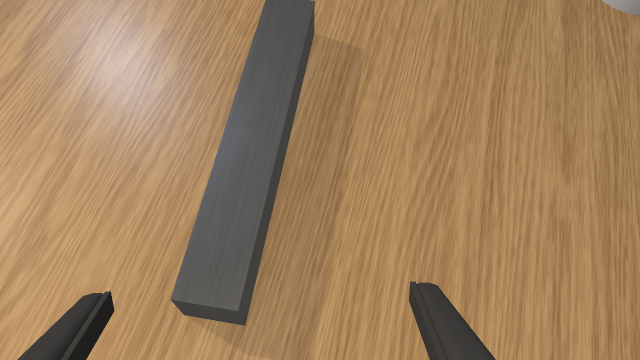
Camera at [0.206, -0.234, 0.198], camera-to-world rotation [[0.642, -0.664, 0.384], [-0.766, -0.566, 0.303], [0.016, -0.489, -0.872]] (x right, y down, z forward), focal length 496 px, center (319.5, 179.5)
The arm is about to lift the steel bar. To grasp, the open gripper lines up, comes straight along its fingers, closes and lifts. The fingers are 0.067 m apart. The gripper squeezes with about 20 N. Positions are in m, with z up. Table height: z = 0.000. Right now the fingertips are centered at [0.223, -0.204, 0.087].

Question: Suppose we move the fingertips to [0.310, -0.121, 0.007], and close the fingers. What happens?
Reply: It's held firmly, and lifts cleanly.

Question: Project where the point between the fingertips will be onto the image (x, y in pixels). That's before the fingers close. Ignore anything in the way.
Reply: [274, 99]

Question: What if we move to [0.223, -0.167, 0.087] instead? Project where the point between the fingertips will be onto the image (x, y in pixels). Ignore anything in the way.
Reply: [154, 201]
